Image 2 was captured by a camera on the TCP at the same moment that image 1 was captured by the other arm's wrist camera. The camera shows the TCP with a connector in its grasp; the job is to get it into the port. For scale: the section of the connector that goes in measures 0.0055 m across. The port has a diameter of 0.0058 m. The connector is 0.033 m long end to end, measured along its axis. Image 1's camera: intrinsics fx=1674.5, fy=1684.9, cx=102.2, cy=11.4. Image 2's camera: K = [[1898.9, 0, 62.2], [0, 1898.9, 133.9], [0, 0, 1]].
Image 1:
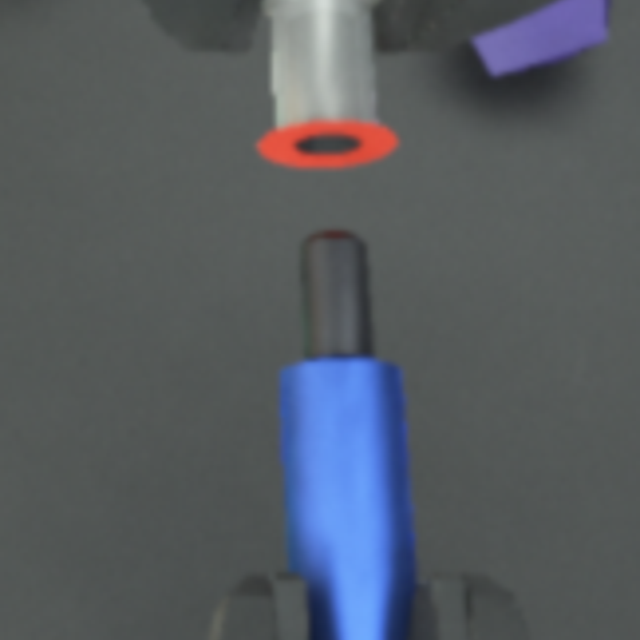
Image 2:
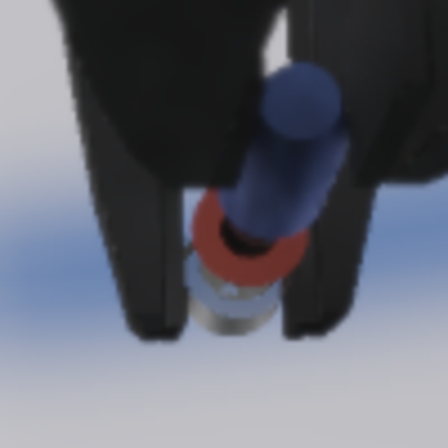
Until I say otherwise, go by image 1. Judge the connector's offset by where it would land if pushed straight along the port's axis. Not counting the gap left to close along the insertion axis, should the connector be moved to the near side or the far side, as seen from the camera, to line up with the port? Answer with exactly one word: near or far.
near
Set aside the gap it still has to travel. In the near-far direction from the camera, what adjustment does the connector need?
Move it nearer the camera.
